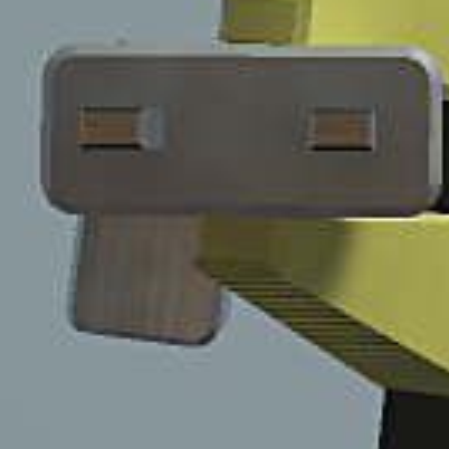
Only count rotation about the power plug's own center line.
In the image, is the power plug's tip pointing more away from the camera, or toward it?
Toward
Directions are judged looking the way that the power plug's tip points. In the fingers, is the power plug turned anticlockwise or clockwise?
Clockwise
